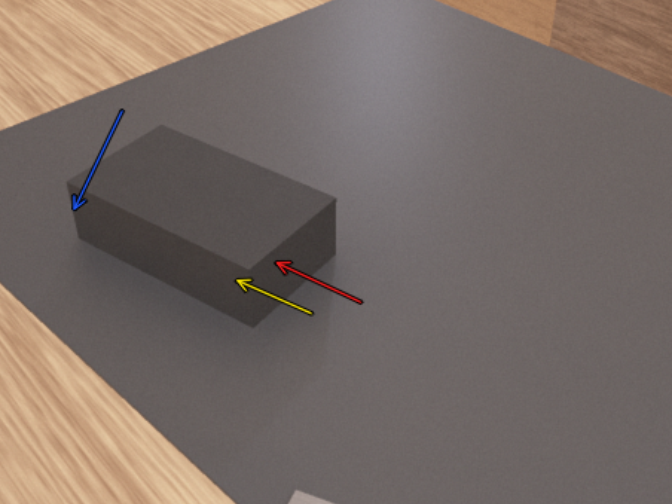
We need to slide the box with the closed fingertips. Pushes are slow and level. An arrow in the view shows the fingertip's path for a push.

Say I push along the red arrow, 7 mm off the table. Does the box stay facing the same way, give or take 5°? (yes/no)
yes
